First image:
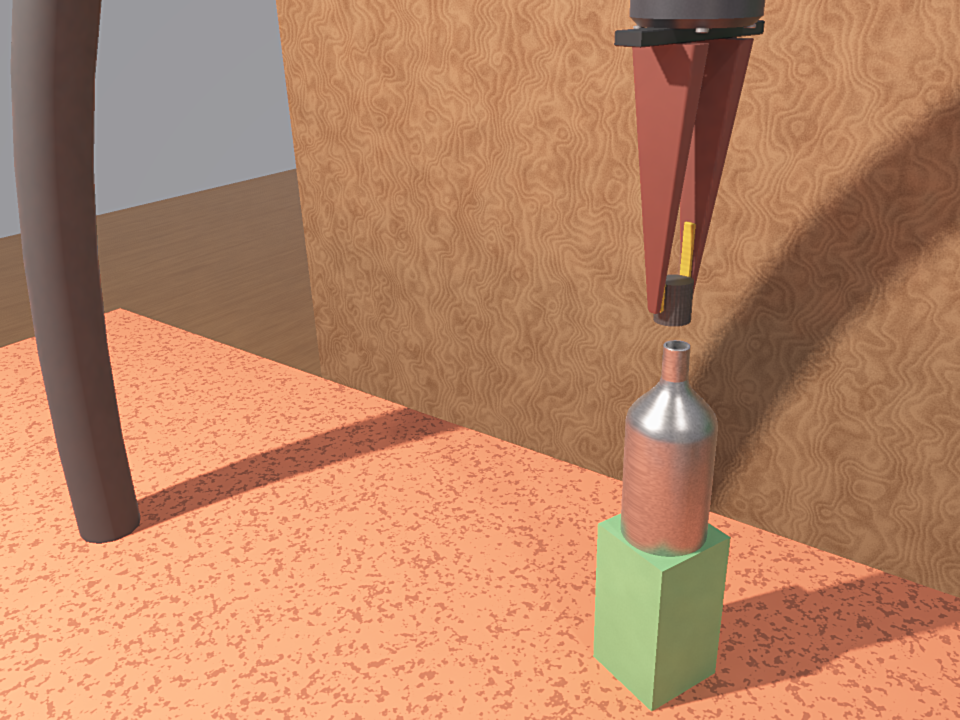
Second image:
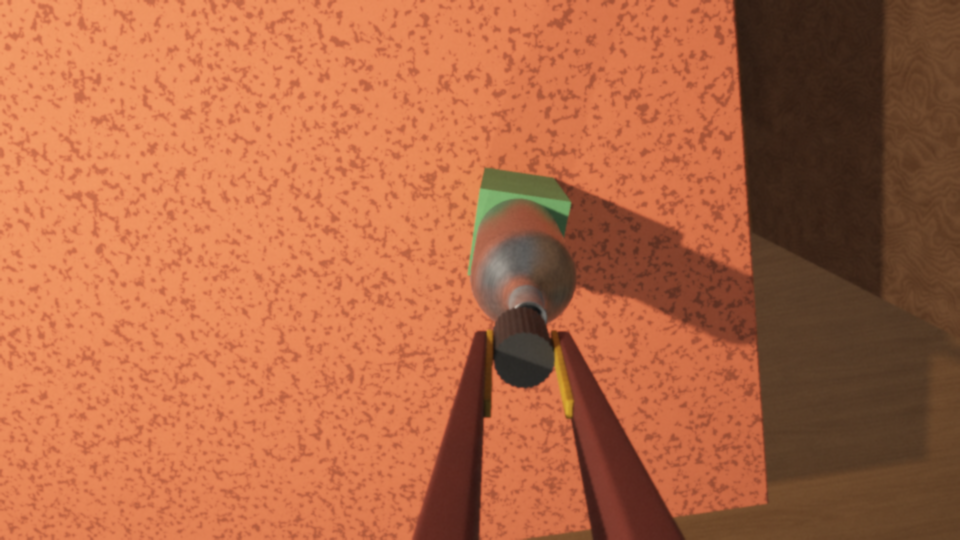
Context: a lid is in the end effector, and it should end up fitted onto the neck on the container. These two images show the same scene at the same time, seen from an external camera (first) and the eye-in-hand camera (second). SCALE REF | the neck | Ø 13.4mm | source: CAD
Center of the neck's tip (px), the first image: (677, 345)
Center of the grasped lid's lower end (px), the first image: (672, 320)
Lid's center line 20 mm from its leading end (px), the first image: (674, 281)
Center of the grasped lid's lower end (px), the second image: (520, 332)
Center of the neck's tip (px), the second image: (528, 319)
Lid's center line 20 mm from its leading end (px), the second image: (524, 359)
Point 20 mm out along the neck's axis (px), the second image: (532, 344)
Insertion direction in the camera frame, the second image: [0.03, -0.29, 0.96]
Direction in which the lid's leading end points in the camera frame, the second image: [0.01, -0.27, 0.96]
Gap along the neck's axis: 14.1 mm
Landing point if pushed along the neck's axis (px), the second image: (518, 315)
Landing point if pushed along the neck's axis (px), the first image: (670, 346)
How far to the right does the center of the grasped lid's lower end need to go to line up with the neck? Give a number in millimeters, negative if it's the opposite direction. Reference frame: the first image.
3.3
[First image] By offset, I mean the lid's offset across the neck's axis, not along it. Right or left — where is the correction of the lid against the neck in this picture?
Right
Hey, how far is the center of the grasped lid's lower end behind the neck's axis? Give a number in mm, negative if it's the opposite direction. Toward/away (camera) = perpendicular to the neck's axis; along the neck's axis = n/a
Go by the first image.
-2.2
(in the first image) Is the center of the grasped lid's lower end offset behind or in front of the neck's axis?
In front
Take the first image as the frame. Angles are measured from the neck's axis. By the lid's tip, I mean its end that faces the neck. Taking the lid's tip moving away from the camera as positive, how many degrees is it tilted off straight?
-2°
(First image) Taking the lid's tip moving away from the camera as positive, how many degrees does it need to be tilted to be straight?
2°
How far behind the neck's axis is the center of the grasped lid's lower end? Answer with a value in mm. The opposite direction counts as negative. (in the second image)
-1.8
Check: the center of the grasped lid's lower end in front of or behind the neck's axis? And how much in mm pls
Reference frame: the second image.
In front, 1.8 mm
